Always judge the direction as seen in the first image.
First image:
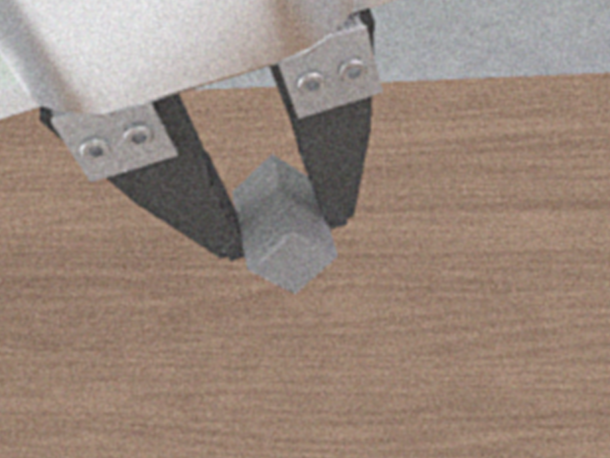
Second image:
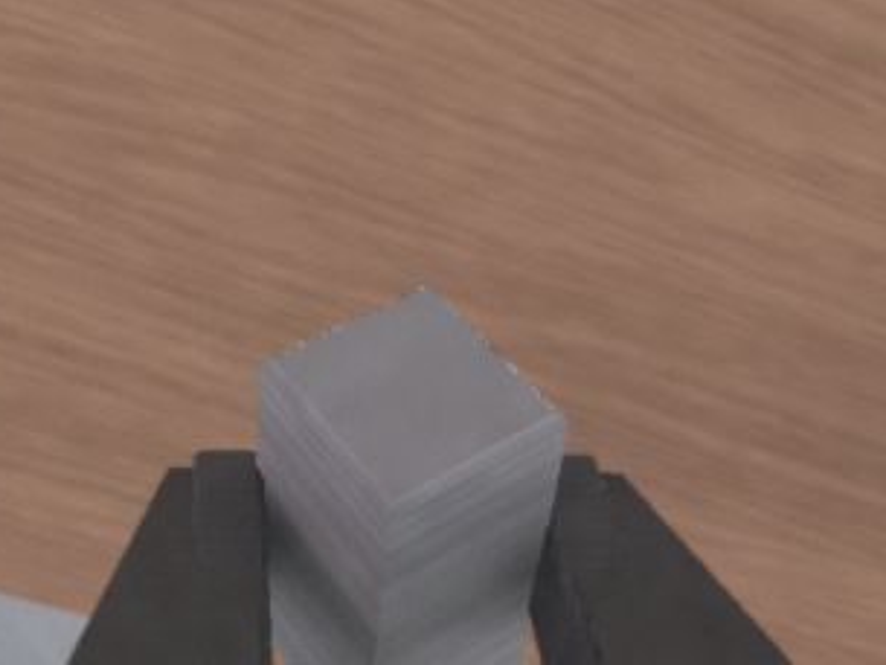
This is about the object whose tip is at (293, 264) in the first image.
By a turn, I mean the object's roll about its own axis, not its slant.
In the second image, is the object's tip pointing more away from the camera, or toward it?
Toward
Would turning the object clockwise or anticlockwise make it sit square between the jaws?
Clockwise
